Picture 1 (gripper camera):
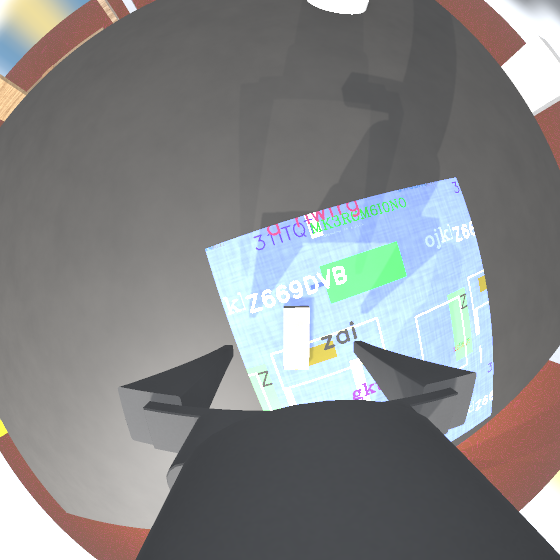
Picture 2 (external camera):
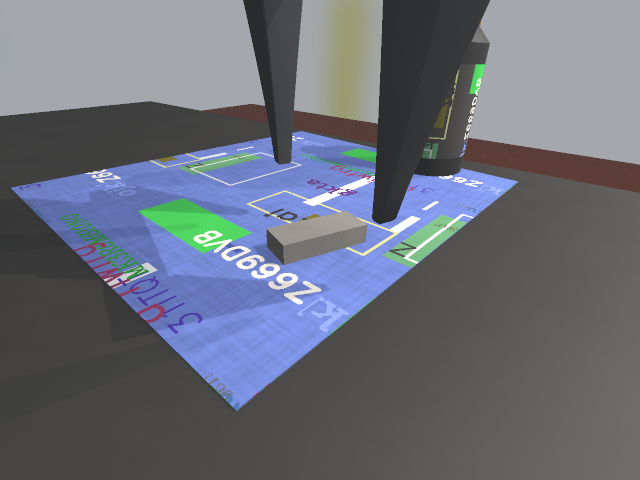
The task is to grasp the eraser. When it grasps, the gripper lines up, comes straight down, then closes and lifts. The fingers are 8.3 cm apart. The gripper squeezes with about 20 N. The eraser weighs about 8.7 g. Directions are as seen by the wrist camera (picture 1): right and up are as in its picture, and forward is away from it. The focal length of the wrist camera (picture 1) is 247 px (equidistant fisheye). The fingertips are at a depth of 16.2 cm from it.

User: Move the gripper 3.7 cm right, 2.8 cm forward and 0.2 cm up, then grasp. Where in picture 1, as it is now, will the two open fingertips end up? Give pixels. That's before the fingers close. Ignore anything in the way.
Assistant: (286, 338) and (385, 333)

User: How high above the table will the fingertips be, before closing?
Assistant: 0.6 cm

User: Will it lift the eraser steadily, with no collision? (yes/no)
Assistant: no
